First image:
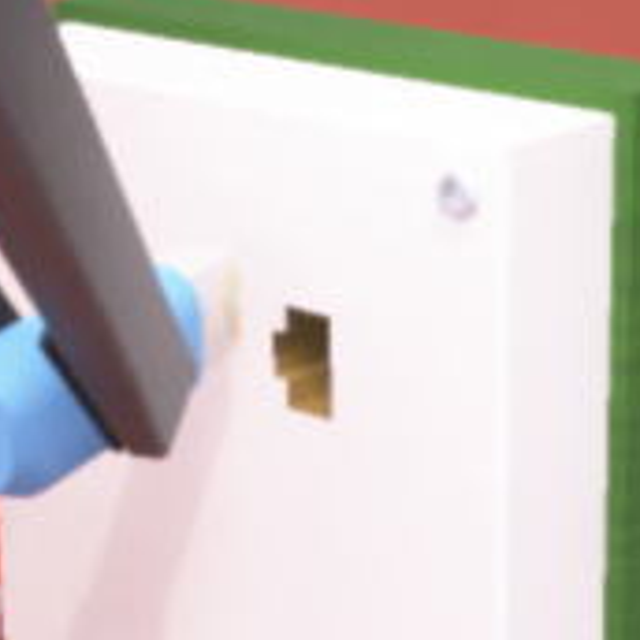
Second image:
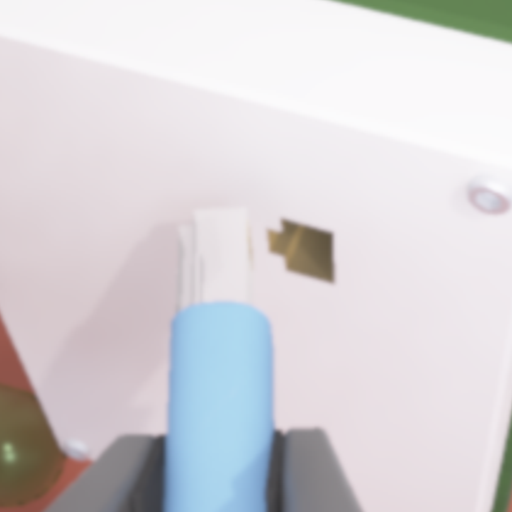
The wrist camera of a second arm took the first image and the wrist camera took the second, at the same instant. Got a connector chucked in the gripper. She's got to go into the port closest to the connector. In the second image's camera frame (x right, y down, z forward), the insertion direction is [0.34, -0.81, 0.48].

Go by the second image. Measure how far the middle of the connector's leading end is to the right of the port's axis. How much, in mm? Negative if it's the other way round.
-10.9
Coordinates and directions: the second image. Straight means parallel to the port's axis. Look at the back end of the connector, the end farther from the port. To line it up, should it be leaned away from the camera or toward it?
Away
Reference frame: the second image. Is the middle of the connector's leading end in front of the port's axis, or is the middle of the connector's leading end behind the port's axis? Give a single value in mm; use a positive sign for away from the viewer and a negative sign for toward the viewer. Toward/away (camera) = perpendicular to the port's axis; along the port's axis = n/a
-4.4
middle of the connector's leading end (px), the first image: (214, 295)
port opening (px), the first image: (308, 363)
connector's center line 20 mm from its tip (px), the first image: (134, 343)
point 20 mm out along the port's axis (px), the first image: (177, 404)
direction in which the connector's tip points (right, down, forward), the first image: [0.47, -0.37, 0.80]
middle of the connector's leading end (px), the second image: (224, 234)
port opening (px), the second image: (308, 252)
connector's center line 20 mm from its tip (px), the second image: (222, 370)
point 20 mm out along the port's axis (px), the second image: (253, 375)
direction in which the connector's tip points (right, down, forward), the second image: [-0.03, -0.85, 0.52]
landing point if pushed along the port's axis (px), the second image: (241, 200)
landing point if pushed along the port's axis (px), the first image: (251, 284)
